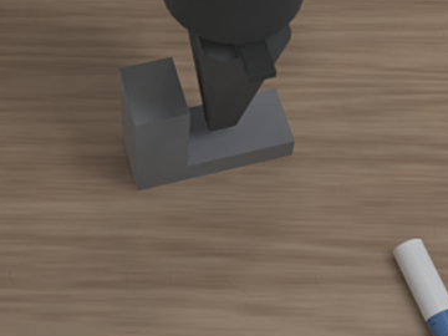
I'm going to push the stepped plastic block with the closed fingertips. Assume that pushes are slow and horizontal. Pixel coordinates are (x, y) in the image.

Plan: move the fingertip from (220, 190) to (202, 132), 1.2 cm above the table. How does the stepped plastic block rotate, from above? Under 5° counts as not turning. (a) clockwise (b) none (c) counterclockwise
c
